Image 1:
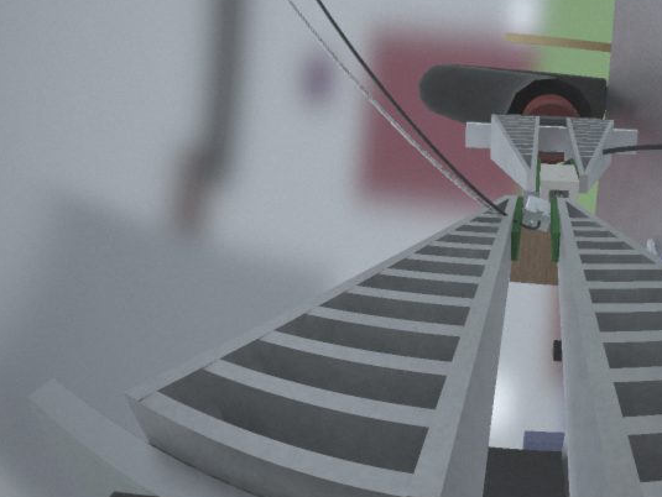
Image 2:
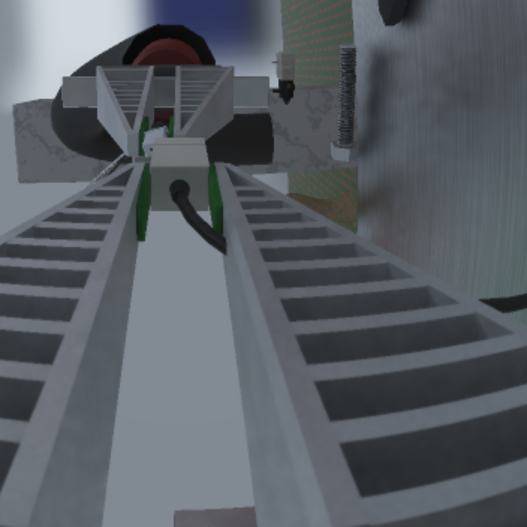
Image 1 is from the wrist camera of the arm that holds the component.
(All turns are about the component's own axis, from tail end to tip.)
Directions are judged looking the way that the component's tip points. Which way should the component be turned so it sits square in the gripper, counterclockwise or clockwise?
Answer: counterclockwise
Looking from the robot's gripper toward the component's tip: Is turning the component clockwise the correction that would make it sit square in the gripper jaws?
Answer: no
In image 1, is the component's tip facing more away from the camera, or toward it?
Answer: away
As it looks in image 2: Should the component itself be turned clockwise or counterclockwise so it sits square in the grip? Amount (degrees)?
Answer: 16° clockwise
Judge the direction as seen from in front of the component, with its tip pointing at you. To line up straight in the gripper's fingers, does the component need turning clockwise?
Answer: yes
